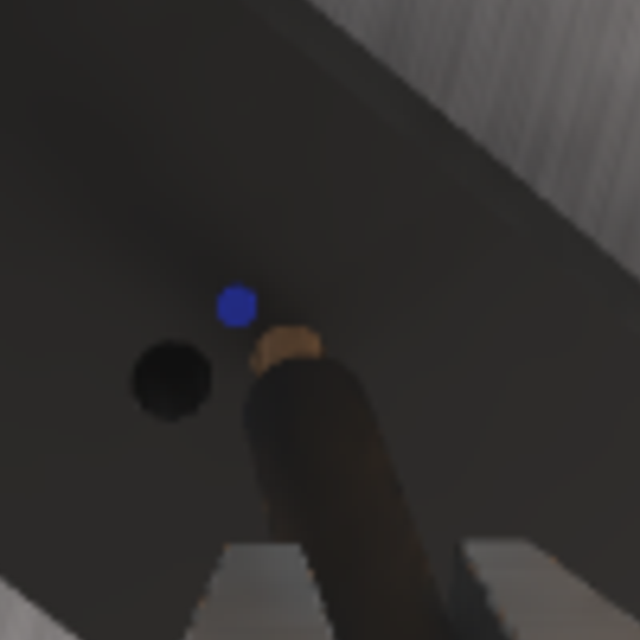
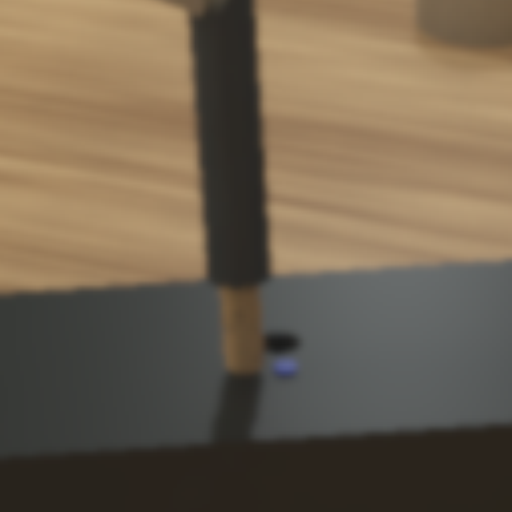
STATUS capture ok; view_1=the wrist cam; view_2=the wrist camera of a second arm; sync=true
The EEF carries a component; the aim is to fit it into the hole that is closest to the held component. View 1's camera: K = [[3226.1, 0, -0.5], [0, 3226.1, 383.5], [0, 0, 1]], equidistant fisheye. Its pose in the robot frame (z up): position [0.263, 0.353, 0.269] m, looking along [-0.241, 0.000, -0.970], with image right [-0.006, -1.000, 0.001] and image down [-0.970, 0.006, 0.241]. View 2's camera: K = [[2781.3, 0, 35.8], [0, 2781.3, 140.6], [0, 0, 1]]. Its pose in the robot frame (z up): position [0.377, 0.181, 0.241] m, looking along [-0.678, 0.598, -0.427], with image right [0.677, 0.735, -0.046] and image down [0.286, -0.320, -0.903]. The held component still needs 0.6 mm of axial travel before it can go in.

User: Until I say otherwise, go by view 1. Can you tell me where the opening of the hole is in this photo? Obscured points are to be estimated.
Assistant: (172, 380)

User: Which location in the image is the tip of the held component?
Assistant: (289, 358)

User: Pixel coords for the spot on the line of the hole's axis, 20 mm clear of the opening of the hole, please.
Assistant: (196, 491)

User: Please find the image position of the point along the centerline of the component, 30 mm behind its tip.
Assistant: (355, 575)

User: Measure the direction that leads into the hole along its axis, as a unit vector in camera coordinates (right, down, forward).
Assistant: [0.00, -0.24, 0.97]

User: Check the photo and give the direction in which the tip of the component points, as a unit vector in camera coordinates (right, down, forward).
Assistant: [0.00, -0.30, 0.95]

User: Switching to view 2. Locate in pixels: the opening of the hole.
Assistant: (278, 342)

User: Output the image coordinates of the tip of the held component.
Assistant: (245, 364)

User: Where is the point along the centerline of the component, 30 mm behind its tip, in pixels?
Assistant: (224, 55)

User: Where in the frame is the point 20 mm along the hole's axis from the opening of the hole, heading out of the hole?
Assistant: (276, 146)

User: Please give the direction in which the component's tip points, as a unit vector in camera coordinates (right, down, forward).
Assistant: [0.09, 0.92, 0.39]

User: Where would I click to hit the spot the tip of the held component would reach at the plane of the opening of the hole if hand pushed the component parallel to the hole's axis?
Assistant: (245, 370)

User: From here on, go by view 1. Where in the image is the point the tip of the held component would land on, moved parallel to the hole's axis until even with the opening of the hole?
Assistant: (288, 355)

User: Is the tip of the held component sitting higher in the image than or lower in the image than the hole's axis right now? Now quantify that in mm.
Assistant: Higher, 1 mm

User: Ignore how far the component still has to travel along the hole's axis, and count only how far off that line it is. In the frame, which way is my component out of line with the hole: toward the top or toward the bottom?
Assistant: top

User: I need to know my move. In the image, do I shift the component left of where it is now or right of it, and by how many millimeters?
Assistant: Left of it, 6 mm

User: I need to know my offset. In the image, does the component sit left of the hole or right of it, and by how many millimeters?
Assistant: Right of it, 6 mm

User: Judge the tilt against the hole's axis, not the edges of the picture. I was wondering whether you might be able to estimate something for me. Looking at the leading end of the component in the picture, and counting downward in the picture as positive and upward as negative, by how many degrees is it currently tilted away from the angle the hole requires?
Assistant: -3°

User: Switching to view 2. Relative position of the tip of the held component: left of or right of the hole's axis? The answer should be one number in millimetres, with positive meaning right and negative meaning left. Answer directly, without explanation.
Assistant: -3

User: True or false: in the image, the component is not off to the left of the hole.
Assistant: False
